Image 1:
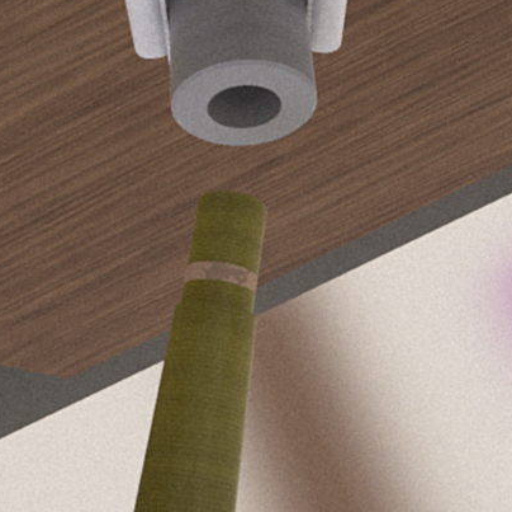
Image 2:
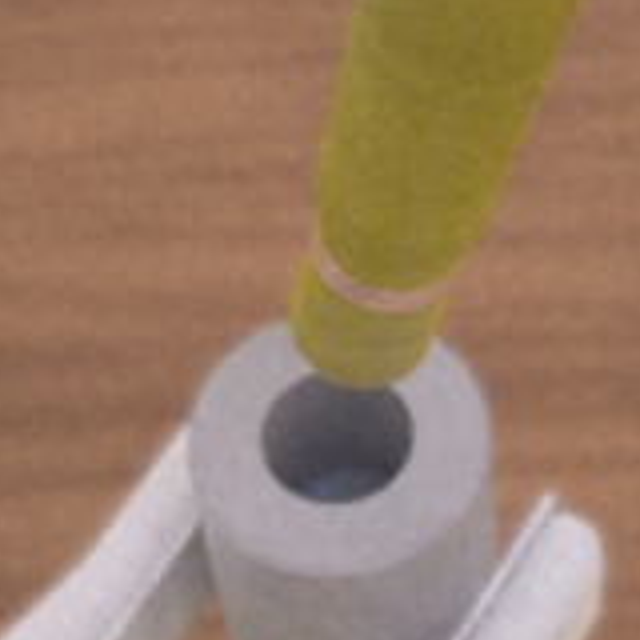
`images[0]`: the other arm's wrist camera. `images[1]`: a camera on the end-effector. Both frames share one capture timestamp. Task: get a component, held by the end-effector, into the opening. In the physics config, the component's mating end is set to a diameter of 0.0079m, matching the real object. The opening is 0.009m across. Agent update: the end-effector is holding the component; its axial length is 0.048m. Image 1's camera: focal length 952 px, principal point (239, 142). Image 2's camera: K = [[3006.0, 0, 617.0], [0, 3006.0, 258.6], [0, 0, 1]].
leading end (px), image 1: (232, 203)
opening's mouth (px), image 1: (244, 107)
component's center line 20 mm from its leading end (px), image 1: (205, 380)
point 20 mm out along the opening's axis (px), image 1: (255, 258)
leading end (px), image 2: (359, 328)
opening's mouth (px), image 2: (337, 436)
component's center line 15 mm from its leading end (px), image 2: (408, 176)
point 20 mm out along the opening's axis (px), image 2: (306, 252)
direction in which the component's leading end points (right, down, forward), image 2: [-0.23, 0.53, 0.82]
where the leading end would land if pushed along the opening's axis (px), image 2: (375, 439)
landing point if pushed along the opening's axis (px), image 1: (227, 112)

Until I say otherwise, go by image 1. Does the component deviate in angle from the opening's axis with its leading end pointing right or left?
right

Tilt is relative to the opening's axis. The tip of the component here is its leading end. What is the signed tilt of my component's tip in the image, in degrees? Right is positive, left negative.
12°

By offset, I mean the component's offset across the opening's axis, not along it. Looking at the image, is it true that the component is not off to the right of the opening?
Yes

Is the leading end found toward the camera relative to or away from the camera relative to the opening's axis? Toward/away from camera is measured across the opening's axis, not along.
away

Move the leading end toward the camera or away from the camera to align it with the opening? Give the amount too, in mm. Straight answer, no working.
0.8 mm toward

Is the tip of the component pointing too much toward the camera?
Yes

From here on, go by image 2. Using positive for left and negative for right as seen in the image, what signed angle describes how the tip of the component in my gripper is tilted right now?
14°
